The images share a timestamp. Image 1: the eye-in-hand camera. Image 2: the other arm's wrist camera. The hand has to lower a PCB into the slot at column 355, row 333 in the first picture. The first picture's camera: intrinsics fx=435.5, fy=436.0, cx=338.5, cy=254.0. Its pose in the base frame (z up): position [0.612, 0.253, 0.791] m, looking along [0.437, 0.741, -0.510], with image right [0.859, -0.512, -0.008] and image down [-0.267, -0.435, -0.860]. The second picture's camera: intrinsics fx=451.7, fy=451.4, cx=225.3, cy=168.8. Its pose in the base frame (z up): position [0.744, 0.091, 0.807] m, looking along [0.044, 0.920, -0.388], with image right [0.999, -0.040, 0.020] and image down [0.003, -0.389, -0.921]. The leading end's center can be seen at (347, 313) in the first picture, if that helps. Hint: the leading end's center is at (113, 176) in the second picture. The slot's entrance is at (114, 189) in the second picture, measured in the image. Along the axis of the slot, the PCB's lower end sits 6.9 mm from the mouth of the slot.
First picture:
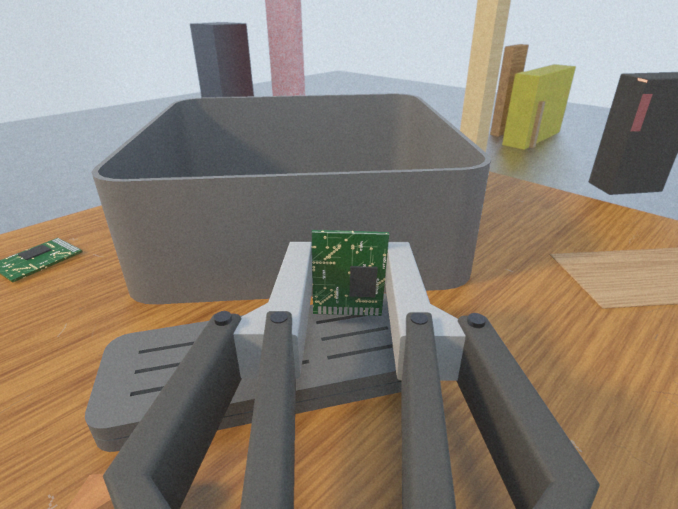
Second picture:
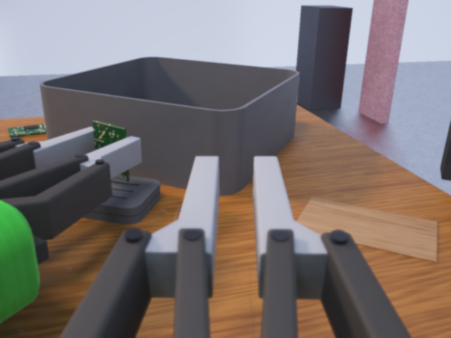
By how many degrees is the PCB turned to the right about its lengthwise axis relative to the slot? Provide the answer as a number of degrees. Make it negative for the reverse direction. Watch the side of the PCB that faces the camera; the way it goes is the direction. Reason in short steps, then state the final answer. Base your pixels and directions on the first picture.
Across its leading end, its midline runs from (313, 312) to (381, 315)
Matched to the slot, that would run from (313, 319) to (379, 309)
So it's rolled about 15° to the left
Final answer: -15
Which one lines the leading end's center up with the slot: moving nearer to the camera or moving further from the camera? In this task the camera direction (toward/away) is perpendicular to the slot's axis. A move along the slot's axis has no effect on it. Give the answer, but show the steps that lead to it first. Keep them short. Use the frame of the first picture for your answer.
The first picture: leading end at (347, 313), slot at (355, 333)
The second picture: leading end at (113, 176), slot at (114, 189)
Let g be the gap along the axis, d the offset away from the first picture's camera, and s the offset to the right in the first picture
s ≈ -3.2 mm
In the first picture it looks 7.4 mm out along the axis: 0.76 g + 0.66 d + 0.01 s = 7.4
In the second picture it looks 0.2 mm across the axis (right is positive): 0.71 d + 0.71 s = 0.2
Solving: g = 6.8 mm, d = 3.5 mm
Final answer: nearer
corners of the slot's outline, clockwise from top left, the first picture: (320, 337), (387, 326), (388, 329), (322, 341)
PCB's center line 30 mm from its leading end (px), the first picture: (349, 248)
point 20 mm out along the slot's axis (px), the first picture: (355, 291)
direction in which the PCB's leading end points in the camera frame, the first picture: [-0.02, 0.84, 0.54]
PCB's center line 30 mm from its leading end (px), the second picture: (109, 134)
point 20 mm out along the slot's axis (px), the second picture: (111, 160)
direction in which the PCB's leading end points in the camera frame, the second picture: [-0.03, 0.91, 0.42]
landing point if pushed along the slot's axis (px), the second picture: (114, 186)
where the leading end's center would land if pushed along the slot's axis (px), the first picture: (347, 327)
